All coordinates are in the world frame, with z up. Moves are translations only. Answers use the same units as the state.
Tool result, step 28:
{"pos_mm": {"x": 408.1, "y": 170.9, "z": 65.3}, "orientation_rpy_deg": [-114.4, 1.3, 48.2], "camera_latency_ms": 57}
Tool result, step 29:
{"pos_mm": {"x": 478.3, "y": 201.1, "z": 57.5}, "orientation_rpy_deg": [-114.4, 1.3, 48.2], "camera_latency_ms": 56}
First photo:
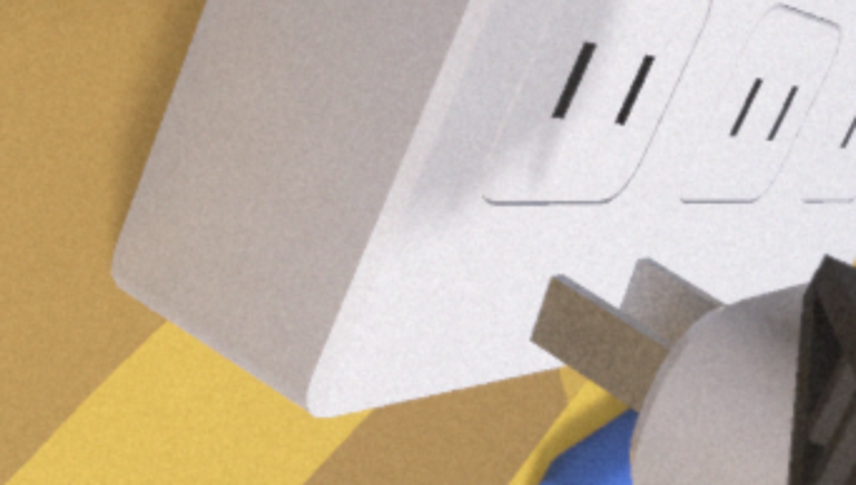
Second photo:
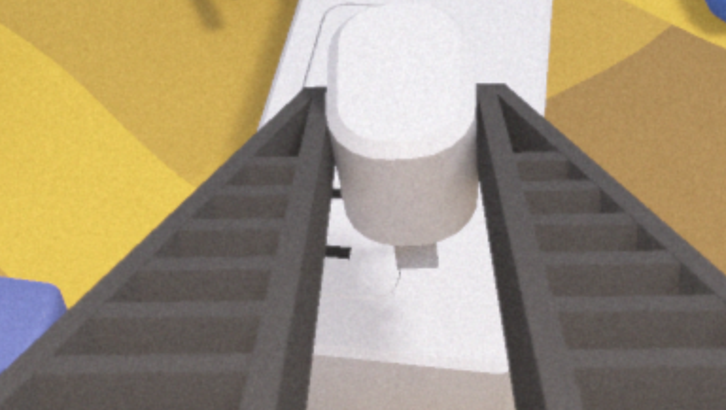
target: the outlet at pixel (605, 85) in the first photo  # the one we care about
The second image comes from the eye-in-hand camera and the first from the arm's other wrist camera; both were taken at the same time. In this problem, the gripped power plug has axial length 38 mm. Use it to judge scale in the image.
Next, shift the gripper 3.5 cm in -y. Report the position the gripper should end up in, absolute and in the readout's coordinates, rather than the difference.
{"x": 478.3, "y": 166.1, "z": 57.5}
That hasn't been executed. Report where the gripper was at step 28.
{"x": 408.1, "y": 170.9, "z": 65.3}
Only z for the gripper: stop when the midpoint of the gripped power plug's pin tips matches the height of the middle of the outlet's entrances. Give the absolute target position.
{"x": 478.3, "y": 201.1, "z": 46.5}
